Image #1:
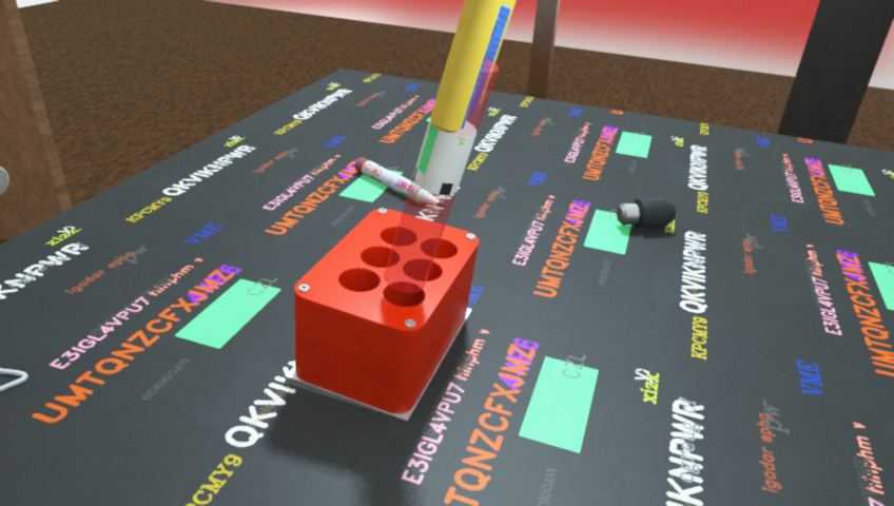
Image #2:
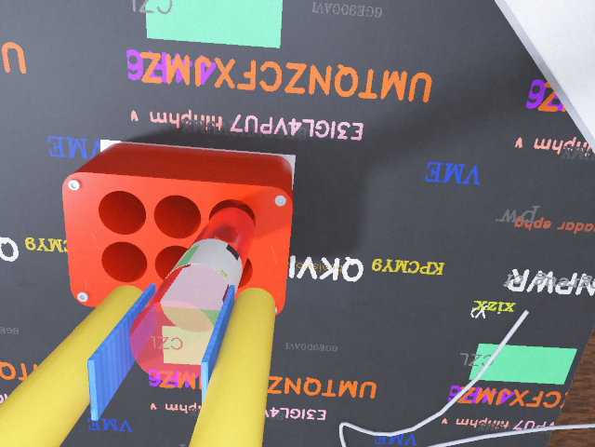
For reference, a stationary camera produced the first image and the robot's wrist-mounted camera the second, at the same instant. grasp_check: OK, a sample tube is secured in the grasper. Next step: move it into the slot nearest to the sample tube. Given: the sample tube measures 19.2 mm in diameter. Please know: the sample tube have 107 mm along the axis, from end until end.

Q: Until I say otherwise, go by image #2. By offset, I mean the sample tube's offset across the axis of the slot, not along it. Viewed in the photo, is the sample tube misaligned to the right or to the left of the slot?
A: Right
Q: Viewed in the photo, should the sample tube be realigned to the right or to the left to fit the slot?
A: Left
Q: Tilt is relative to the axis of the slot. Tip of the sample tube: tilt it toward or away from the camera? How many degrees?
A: Toward, 9.1°
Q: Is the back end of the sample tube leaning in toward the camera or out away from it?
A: toward
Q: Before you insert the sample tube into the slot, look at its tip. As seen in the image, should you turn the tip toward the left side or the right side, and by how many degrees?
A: The left side, 3.2 degrees
